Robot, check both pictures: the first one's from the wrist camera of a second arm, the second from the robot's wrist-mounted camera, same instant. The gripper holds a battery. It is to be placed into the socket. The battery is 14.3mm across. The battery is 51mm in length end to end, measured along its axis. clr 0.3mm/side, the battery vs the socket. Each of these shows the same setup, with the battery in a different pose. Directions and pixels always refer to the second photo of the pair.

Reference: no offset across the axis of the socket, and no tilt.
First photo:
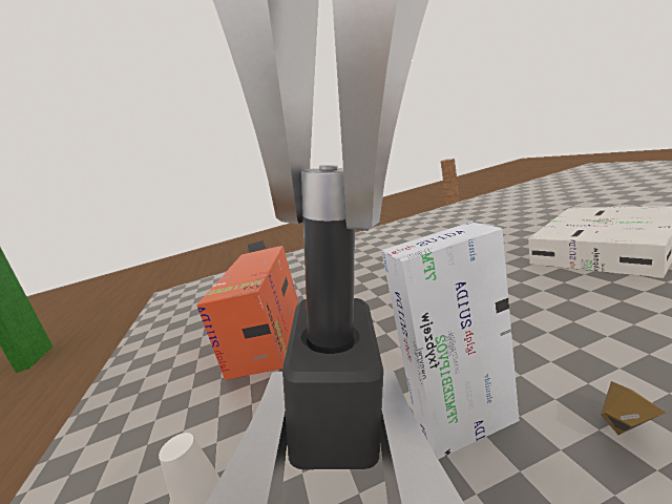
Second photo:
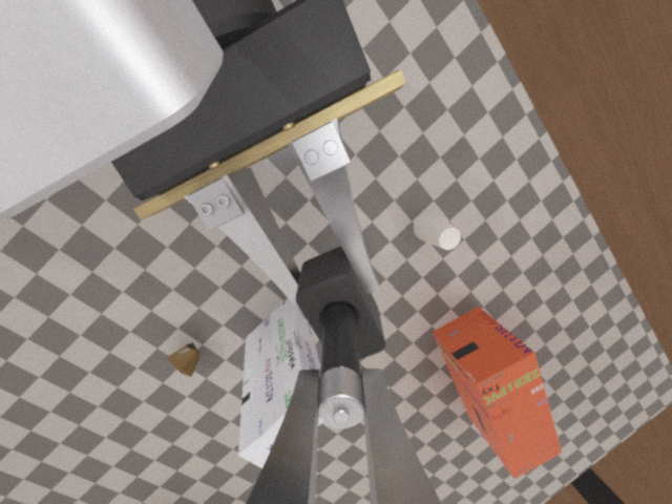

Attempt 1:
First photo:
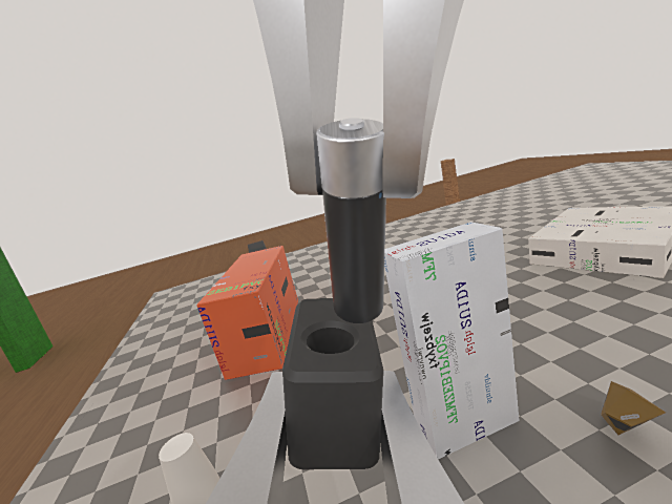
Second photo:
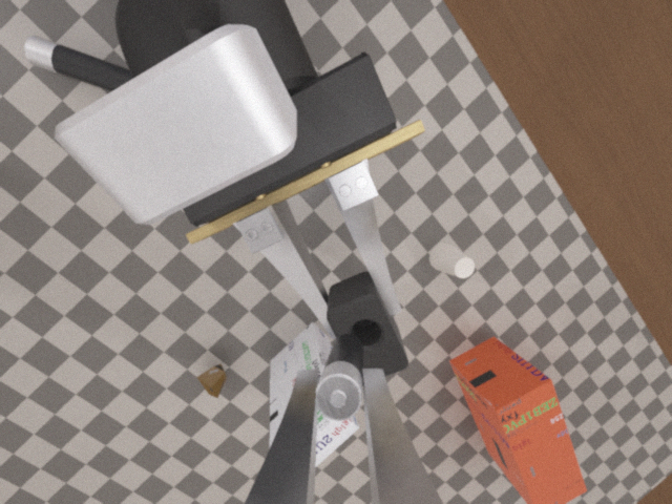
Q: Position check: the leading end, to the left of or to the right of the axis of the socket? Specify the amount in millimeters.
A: left, 8.9 mm
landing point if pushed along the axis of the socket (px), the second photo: x=347, y=334
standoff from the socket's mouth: 12.3 mm

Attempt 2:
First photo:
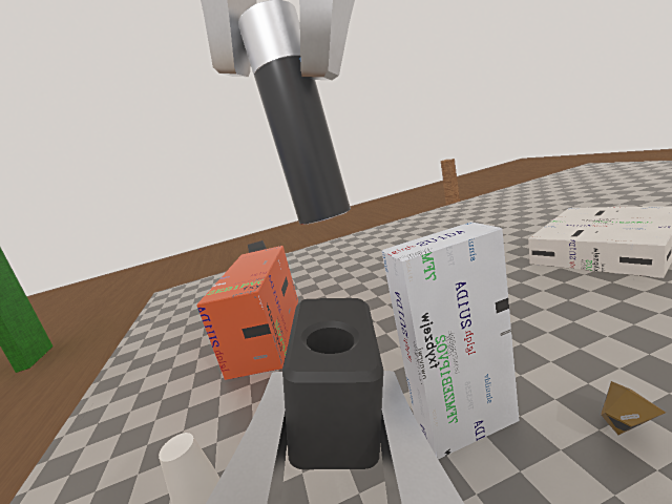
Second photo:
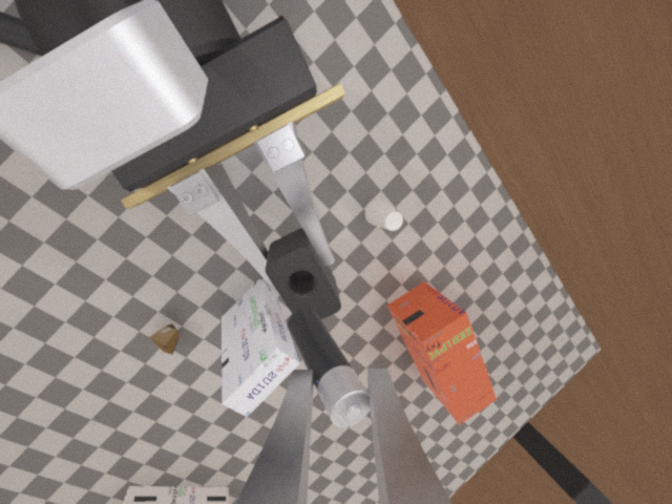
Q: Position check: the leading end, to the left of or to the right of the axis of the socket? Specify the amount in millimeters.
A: left, 0.1 mm
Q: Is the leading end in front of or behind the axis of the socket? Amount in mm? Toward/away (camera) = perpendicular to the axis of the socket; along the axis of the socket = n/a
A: in front, 2.4 mm
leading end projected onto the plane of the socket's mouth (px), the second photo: x=301, y=280
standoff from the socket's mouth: 38.0 mm

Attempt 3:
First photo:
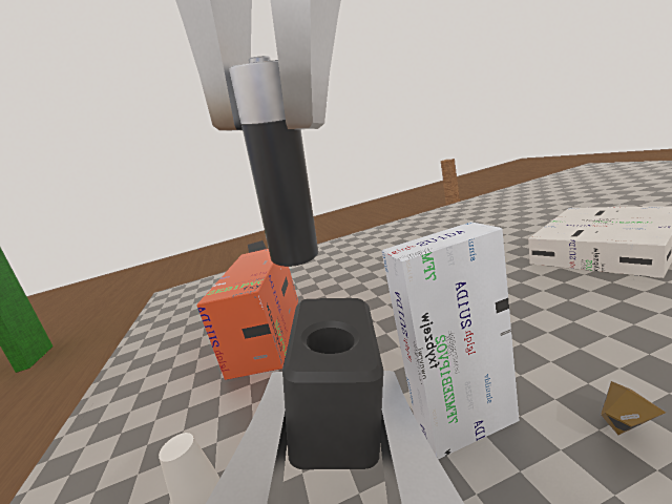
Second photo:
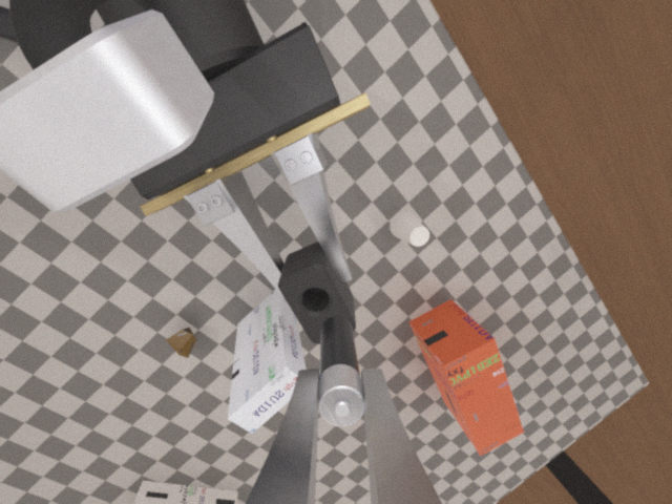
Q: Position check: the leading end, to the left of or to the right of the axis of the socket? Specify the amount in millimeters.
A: right, 10.9 mm
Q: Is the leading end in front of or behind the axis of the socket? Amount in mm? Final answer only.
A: in front, 1.4 mm
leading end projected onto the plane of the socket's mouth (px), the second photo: x=336, y=300
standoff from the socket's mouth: 25.2 mm

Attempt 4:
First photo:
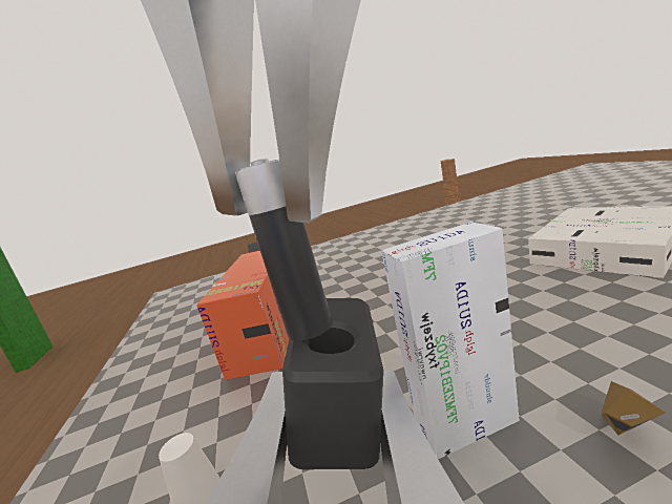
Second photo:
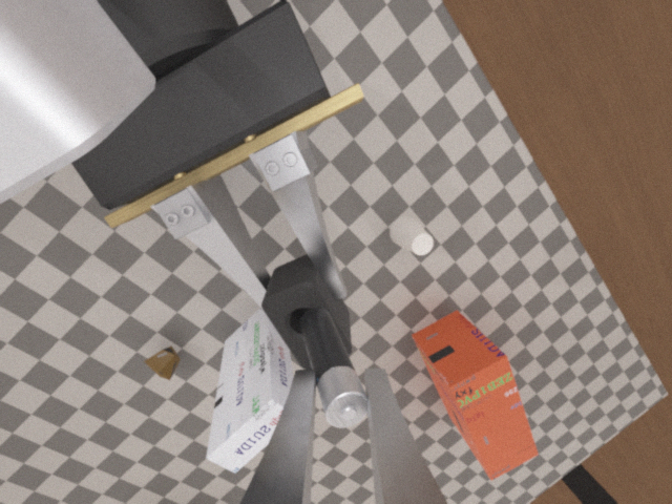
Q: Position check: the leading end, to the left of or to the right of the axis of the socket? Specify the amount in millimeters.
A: right, 4.7 mm
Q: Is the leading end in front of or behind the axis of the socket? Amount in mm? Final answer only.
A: in front, 4.0 mm
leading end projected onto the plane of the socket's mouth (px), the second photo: x=315, y=317
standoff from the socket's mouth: 3.0 mm

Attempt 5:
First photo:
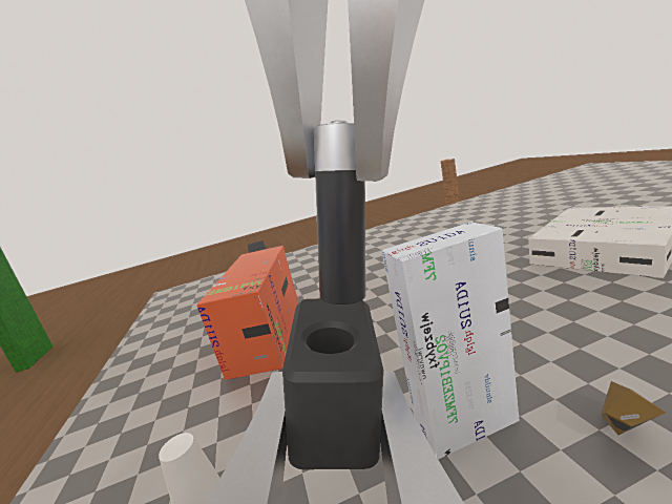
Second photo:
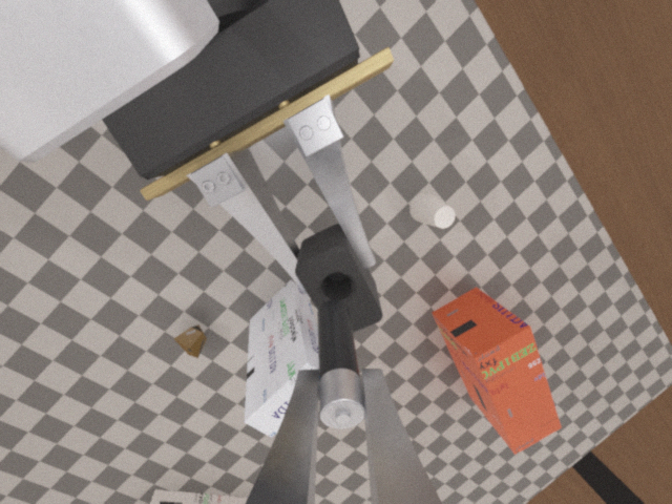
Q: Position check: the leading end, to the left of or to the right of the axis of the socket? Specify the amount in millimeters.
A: left, 1.8 mm
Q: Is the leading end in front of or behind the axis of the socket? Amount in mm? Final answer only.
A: behind, 5.2 mm
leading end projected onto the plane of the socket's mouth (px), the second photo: x=333, y=298
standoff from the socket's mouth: 11.4 mm
